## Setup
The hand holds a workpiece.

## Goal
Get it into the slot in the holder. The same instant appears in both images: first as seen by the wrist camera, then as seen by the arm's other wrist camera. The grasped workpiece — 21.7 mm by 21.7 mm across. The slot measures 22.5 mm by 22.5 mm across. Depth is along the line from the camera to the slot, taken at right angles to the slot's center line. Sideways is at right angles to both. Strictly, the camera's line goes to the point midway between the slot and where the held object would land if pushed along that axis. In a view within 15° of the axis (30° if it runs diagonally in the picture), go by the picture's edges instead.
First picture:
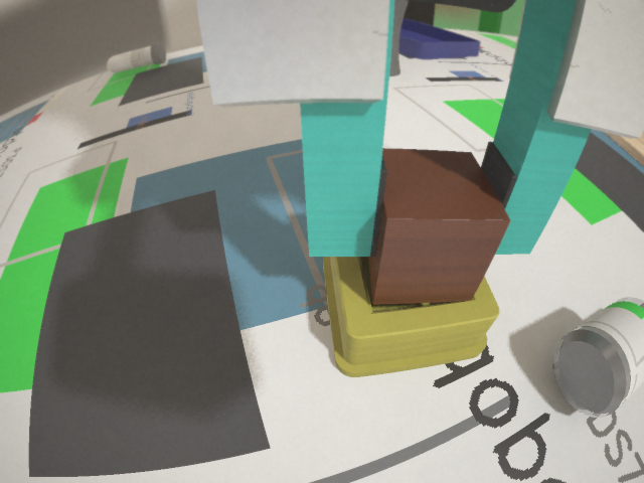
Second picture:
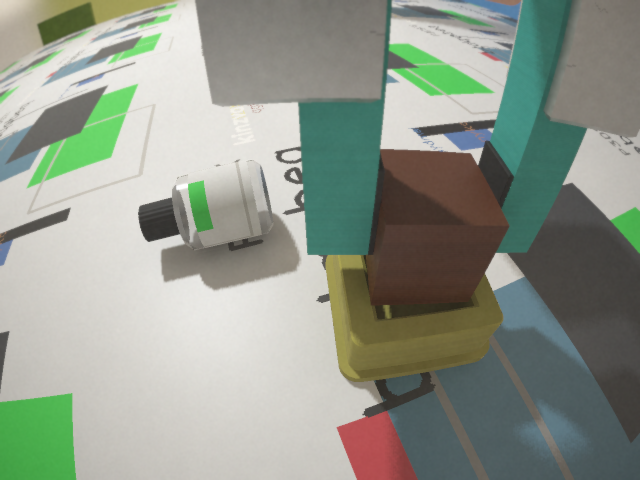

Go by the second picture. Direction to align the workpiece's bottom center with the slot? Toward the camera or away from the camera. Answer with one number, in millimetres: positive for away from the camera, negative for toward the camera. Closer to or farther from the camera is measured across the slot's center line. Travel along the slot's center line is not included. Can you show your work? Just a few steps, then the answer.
The second picture: bottom at (413, 263), slot at (416, 269)
The first picture: bottom at (415, 263), slot at (411, 264)
Let g be the gap along the axis, d the offset away from the second picture's camera, and s the offset to the right in the second picture
s ≈ -1.0 mm
In the second picture it looks 1.0 mm out along the axis: 0.64 g + 0.77 d + 0.01 s = 1.0
In the first picture it looks 0.4 mm out along the axis: 0.67 g - 0.74 d + 0.03 s = 0.4
Solving: g = 1.1 mm, d = 0.4 mm
=> -0.4

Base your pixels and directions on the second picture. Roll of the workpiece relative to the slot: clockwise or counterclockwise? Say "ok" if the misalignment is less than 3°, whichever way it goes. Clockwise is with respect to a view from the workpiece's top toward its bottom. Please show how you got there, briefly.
Across its bottom, its midline runs from (366, 264) to (457, 262)
Matched to the slot, that would run from (367, 268) to (455, 259)
So it's rolled about 6° clockwise
=> Clockwise
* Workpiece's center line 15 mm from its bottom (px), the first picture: (429, 213)
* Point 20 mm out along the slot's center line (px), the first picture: (428, 195)
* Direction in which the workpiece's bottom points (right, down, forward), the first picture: [0.02, 0.70, 0.72]
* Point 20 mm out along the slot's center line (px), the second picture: (436, 203)
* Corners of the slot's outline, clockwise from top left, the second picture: (359, 237), (444, 230), (475, 303), (378, 317)
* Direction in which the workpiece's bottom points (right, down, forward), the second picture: [0.01, 0.68, 0.74]
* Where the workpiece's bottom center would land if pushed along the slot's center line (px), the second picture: (412, 266)
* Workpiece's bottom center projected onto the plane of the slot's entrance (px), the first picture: (414, 266)
